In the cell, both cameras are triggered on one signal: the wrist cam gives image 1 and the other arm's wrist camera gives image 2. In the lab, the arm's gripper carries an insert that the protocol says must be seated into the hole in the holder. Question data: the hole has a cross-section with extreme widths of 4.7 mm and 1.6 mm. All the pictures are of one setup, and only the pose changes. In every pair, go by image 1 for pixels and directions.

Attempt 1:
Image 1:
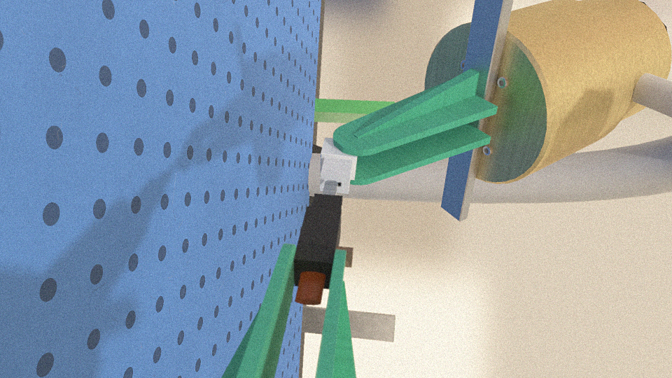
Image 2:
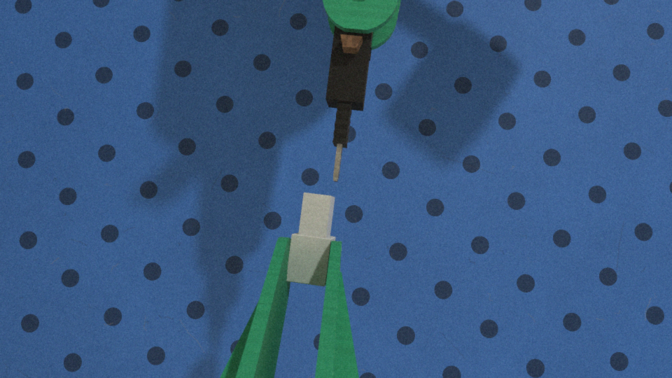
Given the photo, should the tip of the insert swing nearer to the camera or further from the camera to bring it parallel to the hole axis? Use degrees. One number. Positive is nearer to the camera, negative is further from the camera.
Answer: 0
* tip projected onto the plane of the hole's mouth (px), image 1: x=333, y=174

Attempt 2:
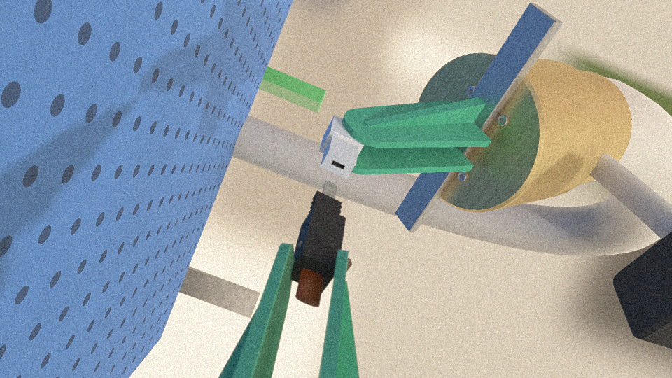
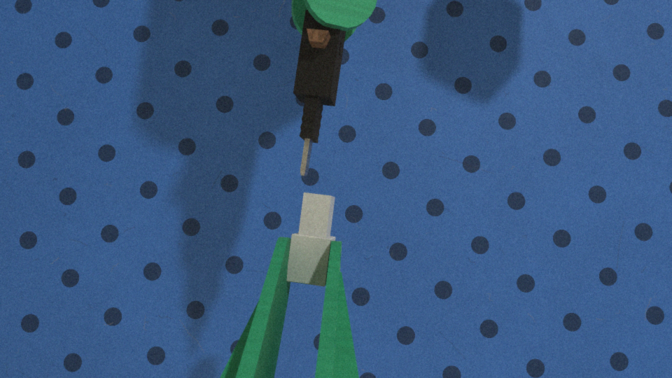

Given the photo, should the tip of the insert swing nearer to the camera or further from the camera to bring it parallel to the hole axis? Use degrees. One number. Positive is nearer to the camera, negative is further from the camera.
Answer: 1
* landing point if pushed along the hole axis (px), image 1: x=332, y=176

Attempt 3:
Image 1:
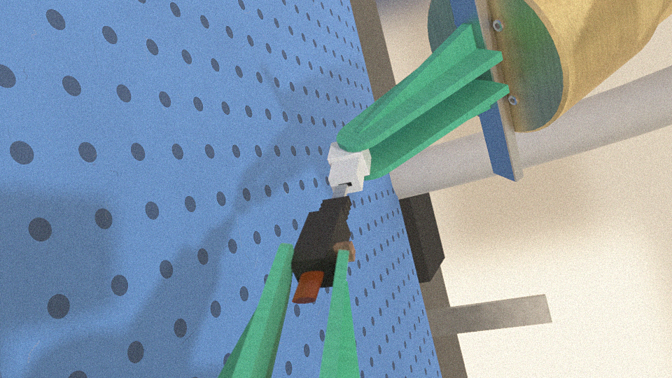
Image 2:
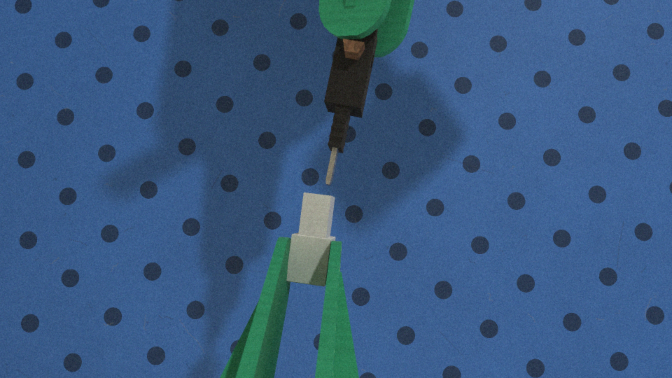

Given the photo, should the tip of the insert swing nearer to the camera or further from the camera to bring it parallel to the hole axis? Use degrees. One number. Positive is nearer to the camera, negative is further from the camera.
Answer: 2
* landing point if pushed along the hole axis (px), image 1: x=343, y=180
